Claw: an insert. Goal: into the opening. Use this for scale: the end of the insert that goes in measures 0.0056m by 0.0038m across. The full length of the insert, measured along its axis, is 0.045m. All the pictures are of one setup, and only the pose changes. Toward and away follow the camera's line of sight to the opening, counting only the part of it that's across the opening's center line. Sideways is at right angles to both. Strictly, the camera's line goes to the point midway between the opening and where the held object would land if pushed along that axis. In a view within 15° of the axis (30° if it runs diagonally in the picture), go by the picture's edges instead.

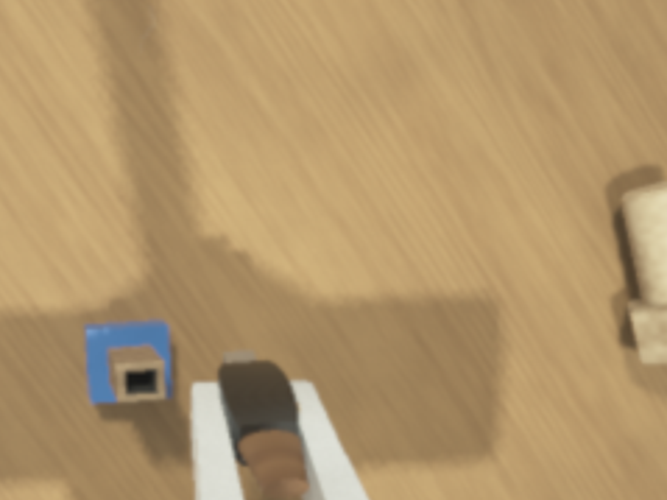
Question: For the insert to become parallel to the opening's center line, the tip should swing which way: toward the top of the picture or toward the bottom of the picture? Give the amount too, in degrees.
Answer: down, 15.7°

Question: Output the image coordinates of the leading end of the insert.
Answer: (238, 359)

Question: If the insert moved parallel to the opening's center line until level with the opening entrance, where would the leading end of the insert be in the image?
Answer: (218, 347)

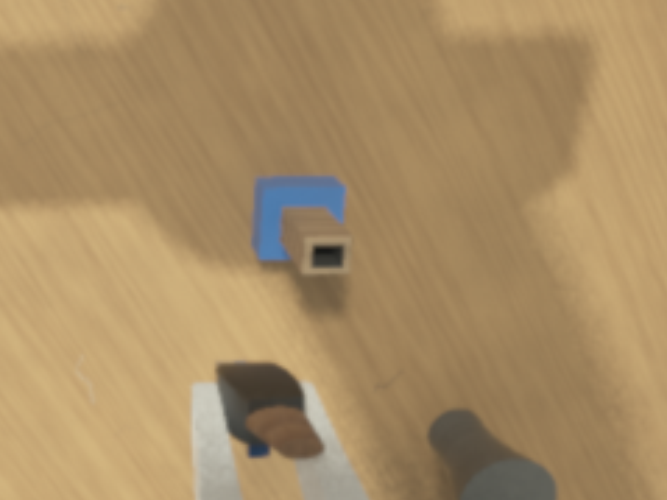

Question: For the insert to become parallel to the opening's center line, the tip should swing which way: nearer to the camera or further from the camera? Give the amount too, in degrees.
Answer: nearer, 6.9°

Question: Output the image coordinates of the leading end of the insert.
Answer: (229, 370)

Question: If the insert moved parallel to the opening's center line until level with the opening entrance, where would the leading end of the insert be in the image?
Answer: (211, 316)

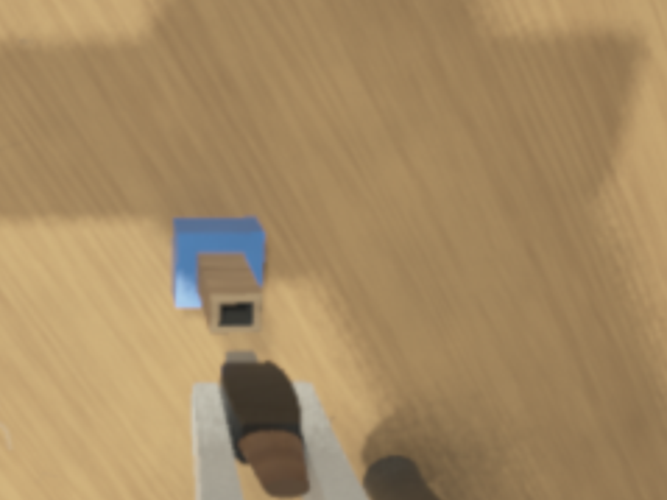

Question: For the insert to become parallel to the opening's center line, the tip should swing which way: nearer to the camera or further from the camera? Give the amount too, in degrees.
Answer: nearer, 1.4°

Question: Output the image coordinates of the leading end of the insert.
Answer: (238, 359)

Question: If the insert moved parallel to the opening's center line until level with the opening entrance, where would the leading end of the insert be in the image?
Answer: (229, 334)

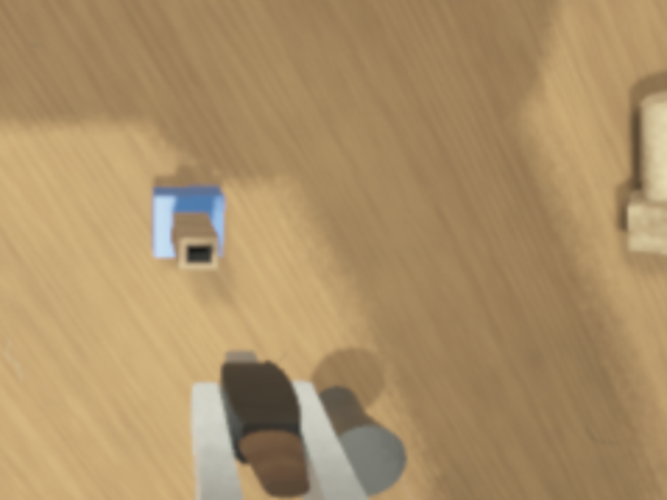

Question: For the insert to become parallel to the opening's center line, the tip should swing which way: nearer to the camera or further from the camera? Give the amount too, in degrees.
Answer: 0.0°

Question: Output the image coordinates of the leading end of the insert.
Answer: (238, 359)

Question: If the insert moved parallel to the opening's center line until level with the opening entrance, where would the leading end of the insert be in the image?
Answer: (199, 254)

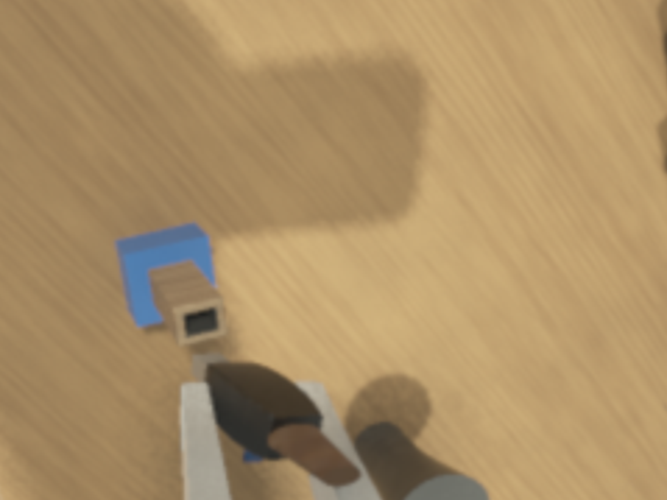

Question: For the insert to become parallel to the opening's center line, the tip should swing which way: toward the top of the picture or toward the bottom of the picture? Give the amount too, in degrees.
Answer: up, 0.9°

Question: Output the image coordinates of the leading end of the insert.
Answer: (204, 363)

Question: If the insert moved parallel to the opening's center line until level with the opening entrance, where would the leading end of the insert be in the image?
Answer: (189, 340)

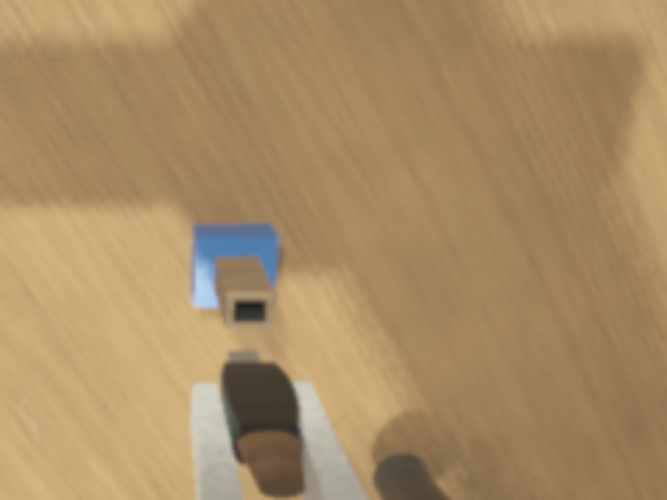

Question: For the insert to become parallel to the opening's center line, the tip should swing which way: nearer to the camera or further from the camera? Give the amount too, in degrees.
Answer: 0.0°

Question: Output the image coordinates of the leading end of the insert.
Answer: (241, 359)

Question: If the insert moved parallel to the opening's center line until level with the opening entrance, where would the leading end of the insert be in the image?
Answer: (227, 312)

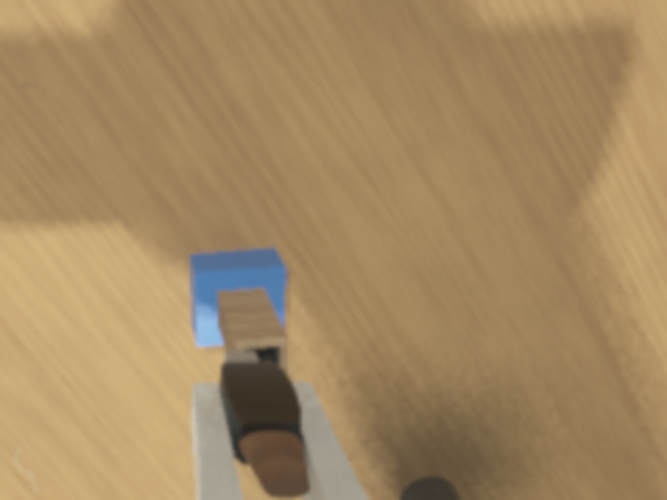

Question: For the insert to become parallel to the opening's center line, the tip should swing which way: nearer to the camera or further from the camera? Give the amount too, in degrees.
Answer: nearer, 2.6°

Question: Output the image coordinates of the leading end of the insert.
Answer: (238, 359)

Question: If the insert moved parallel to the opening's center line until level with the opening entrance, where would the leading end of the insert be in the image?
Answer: (236, 353)
